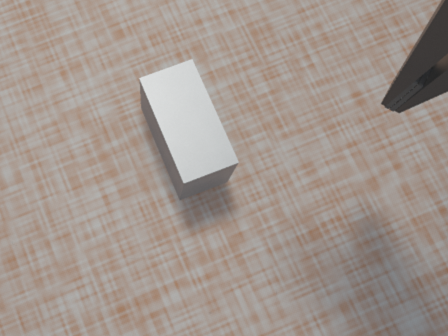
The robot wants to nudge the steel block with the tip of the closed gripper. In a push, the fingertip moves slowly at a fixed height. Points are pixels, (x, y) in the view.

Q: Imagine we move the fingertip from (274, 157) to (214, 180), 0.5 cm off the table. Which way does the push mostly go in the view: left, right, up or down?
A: left

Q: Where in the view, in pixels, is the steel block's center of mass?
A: (185, 132)

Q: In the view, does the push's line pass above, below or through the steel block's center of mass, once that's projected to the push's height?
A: Below it

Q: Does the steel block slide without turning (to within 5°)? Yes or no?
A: No
